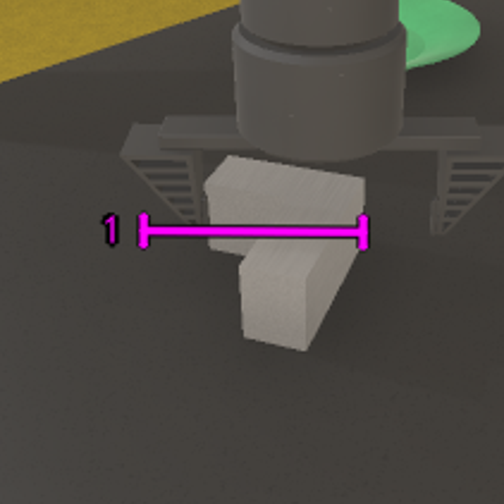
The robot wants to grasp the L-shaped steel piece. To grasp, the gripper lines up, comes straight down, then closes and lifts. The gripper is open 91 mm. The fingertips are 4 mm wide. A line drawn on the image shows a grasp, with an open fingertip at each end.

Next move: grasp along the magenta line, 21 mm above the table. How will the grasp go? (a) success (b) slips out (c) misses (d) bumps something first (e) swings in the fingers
a
